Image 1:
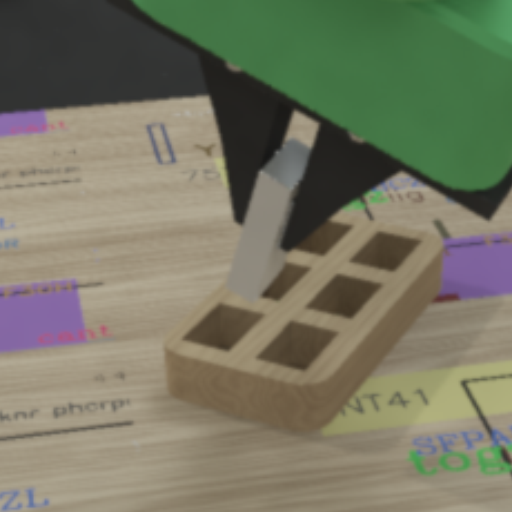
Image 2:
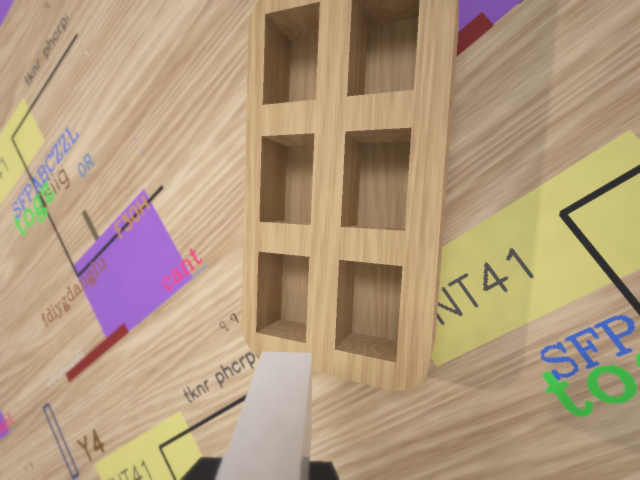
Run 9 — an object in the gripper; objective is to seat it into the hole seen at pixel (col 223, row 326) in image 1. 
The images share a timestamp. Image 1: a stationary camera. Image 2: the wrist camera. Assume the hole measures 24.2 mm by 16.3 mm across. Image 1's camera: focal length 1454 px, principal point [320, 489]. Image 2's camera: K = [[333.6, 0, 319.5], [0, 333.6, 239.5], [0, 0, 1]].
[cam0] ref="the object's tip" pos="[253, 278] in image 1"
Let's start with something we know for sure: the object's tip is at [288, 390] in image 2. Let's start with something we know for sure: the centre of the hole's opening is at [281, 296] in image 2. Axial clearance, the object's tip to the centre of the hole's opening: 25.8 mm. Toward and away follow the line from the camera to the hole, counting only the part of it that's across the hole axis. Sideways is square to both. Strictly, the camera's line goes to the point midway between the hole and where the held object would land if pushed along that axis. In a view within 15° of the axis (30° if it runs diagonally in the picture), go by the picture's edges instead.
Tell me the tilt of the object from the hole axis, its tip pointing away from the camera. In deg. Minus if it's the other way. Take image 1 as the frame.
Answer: 19.6

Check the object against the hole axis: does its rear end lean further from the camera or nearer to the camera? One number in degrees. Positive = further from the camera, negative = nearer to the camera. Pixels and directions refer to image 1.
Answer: -19.6

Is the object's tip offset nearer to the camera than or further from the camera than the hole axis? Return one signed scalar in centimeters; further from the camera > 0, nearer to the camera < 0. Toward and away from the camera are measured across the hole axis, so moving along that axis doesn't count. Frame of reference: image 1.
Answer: -1.75

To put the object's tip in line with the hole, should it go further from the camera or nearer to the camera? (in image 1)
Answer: Further

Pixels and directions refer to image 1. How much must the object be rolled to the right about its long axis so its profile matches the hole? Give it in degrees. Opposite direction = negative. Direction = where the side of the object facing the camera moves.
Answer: 0.0

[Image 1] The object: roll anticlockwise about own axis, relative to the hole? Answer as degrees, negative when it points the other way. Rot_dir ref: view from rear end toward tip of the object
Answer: 0.0

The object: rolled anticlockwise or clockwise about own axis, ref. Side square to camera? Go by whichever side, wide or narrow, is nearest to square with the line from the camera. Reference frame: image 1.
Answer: Clockwise

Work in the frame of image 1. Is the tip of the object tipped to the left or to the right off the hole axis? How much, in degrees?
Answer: 13.4° left

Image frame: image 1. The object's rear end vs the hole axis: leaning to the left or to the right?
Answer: Right
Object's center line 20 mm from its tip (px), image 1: [269, 229]
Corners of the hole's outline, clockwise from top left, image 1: [180, 339], [219, 302], [266, 314], [228, 351]
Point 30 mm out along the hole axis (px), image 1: [219, 236]
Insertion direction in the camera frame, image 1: [0.00, 0.80, 0.60]
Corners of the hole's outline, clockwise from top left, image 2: [258, 251], [309, 256], [305, 343], [256, 332]
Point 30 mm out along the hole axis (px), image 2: [206, 328]
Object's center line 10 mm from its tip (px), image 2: [280, 431]
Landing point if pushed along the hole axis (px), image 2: [334, 344]
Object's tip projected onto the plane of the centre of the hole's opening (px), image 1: [256, 356]

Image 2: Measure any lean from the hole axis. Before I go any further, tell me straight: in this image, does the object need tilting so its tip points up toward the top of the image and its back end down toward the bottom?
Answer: No

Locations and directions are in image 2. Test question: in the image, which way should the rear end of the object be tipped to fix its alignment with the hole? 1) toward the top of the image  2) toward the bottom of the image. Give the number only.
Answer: 1

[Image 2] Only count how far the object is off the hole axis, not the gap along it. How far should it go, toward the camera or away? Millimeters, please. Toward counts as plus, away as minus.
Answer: -6.3 mm
